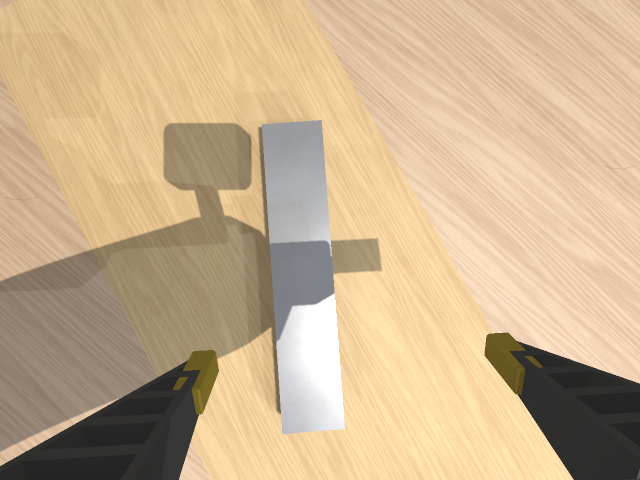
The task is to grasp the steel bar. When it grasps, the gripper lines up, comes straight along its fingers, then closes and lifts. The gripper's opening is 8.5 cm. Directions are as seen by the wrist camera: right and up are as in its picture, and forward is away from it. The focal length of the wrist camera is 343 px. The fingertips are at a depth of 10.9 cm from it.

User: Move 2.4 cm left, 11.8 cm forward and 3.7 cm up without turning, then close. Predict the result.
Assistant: It slips out of the fingers as they lift.

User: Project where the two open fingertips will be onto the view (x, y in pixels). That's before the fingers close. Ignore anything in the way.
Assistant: [235, 241] and [363, 234]

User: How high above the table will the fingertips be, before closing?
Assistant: 2.3 cm

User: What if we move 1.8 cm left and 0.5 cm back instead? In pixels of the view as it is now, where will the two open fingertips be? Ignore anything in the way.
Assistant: [153, 366] and [433, 349]

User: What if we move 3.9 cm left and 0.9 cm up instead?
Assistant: [94, 331] and [362, 316]
